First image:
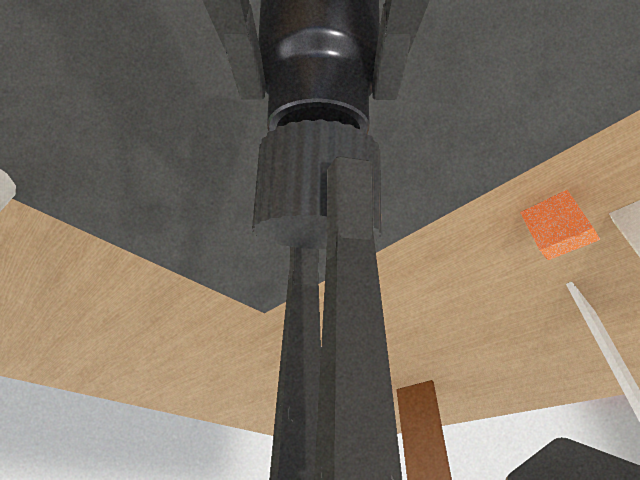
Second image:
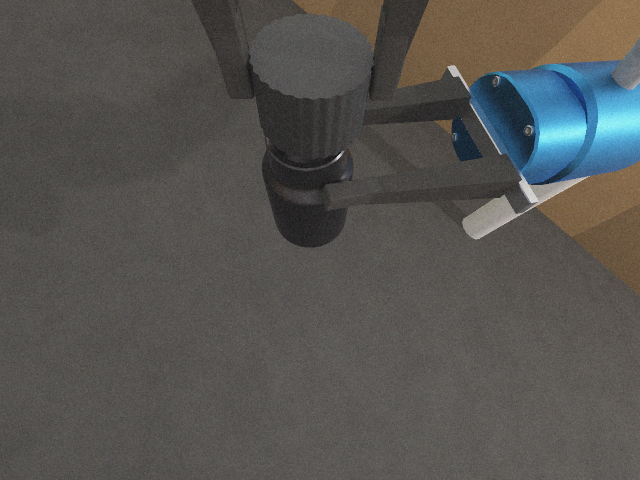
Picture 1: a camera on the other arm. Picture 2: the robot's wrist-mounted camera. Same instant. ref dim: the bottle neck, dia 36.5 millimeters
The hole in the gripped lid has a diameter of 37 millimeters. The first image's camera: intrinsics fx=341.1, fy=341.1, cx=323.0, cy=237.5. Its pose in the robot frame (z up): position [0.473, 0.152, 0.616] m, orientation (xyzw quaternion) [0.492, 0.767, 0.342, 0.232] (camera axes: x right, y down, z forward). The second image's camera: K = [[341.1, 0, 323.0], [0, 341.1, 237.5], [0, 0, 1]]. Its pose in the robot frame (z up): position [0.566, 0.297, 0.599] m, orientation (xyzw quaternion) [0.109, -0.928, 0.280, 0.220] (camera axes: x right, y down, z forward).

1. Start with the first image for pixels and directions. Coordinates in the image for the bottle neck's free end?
(318, 131)

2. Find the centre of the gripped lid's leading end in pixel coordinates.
(319, 154)

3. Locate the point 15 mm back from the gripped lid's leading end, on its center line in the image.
(318, 195)

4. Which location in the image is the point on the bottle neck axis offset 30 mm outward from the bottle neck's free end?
(317, 211)

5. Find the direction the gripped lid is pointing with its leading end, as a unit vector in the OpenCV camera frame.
[0.03, -0.97, 0.25]

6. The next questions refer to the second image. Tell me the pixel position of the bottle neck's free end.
(306, 134)

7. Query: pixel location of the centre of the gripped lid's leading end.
(311, 118)

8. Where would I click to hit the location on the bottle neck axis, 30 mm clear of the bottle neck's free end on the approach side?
(303, 77)

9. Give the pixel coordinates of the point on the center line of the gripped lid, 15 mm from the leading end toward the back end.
(311, 87)

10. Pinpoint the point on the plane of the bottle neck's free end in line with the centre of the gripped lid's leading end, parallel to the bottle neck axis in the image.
(311, 134)

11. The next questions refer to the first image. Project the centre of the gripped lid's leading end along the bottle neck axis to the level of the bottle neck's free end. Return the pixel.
(320, 128)

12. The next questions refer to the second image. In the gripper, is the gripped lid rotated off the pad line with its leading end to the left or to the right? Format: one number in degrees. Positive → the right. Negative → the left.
-2

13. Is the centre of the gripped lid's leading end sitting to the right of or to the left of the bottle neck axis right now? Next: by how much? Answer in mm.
2 mm right

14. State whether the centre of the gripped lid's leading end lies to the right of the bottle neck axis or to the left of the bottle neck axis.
right

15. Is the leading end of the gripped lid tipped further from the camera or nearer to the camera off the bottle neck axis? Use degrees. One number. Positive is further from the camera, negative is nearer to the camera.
-2

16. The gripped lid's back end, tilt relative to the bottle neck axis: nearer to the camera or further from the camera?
further
